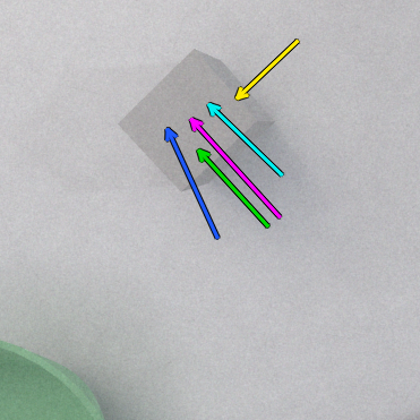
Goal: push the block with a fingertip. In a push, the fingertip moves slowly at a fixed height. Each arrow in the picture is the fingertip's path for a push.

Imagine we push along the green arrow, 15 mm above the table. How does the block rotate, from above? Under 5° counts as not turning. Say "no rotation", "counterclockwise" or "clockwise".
clockwise
